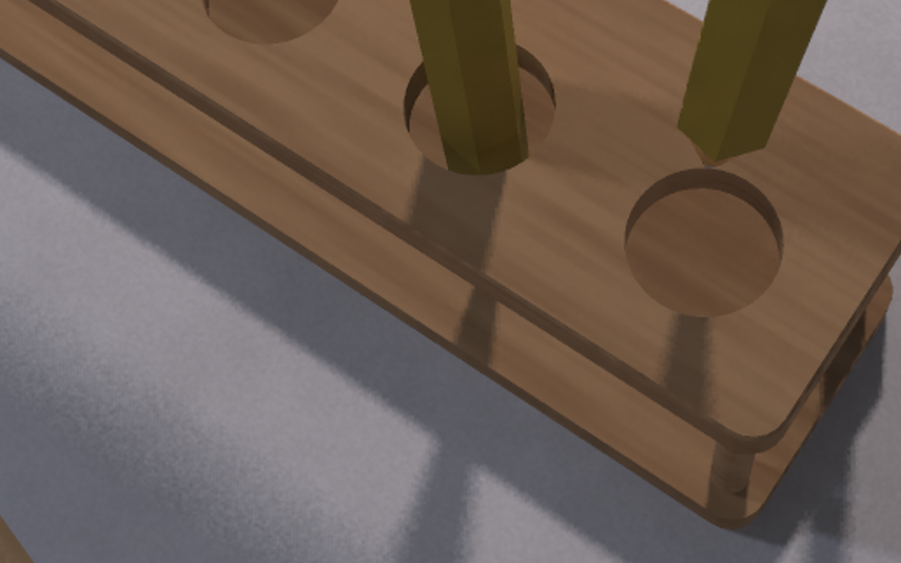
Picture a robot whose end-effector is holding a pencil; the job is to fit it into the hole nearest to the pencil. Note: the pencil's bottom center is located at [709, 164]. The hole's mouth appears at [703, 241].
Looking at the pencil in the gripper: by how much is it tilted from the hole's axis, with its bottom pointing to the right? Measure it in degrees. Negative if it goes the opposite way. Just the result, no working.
-3.8
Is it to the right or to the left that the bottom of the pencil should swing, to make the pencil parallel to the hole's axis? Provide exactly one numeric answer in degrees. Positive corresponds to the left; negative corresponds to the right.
-3.8
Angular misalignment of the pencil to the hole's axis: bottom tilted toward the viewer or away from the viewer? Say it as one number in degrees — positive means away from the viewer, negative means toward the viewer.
5.4
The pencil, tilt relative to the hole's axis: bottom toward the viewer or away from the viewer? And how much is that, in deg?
5.4 deg away
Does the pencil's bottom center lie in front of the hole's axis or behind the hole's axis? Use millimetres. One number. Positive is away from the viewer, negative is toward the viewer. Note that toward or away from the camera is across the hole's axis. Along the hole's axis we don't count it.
8
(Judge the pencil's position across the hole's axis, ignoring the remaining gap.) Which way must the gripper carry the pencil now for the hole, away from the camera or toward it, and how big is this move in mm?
Toward the camera, 8 mm.
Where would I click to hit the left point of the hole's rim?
[624, 232]
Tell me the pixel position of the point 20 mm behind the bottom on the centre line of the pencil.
[728, 107]
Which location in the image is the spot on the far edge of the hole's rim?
[711, 168]
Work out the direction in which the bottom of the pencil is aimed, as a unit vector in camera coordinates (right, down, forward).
[0.00, 0.30, 0.95]
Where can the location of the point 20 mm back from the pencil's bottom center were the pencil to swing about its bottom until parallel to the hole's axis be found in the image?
[716, 89]
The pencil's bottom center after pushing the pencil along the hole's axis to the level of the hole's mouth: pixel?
[708, 172]
